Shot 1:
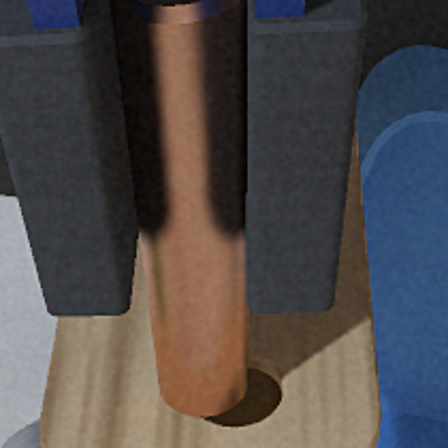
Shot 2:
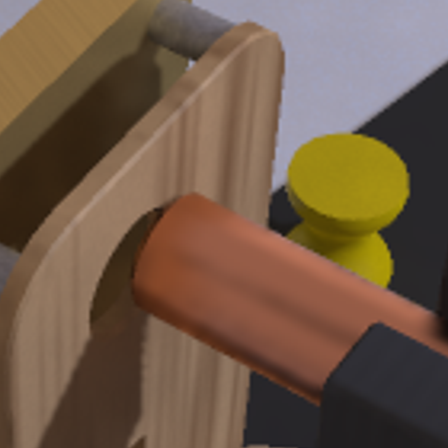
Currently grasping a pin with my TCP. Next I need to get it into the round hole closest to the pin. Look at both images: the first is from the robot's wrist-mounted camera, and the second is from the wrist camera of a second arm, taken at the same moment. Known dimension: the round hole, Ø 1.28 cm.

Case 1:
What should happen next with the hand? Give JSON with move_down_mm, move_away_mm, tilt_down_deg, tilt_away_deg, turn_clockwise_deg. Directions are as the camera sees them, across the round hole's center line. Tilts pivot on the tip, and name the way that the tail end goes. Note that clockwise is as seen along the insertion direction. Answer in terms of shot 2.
{"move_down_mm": 3.6, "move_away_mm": -2.8, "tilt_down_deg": -1, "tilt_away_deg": 2, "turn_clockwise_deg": 0}

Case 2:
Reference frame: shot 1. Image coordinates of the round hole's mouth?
(236, 388)

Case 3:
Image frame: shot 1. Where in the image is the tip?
(203, 387)

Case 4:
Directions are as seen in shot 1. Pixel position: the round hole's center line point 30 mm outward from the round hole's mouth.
(226, 195)

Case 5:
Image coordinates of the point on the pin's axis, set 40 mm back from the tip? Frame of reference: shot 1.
(186, 108)

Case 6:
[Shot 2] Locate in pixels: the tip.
(161, 247)

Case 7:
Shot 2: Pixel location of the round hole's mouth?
(131, 275)

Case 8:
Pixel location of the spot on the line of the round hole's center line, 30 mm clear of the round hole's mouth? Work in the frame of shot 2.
(412, 421)

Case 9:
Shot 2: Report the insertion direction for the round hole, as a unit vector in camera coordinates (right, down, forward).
[-0.84, -0.44, 0.31]

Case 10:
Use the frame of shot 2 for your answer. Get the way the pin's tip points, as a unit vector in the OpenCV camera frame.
[-0.83, -0.44, 0.35]

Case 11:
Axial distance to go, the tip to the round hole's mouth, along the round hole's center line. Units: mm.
0.3 mm

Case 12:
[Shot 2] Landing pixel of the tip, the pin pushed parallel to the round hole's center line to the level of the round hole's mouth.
(158, 245)

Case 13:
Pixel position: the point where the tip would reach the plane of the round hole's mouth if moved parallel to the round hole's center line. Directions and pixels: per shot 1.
(203, 388)
